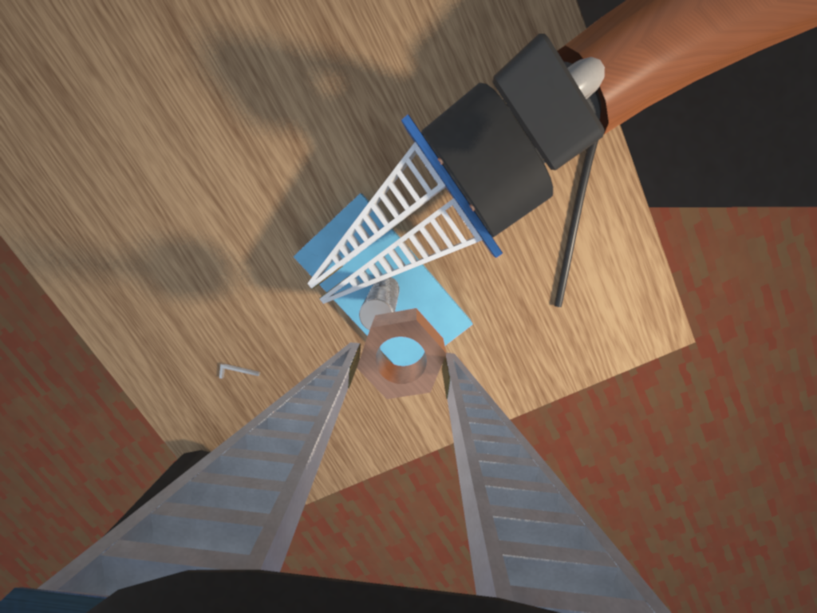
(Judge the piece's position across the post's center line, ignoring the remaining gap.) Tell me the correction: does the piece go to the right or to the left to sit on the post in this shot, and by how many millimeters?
To the left, 19 millimeters
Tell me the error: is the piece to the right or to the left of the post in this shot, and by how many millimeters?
To the right, 19 millimeters
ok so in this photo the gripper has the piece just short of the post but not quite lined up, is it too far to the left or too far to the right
too far to the right
